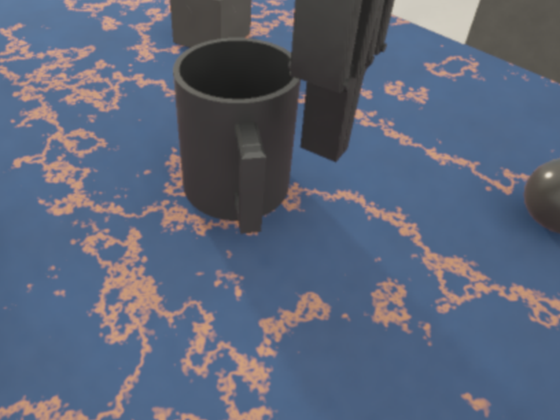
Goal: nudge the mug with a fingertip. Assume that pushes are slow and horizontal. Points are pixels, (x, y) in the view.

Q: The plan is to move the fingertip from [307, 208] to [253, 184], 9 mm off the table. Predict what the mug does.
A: It slides along with almost no turn.
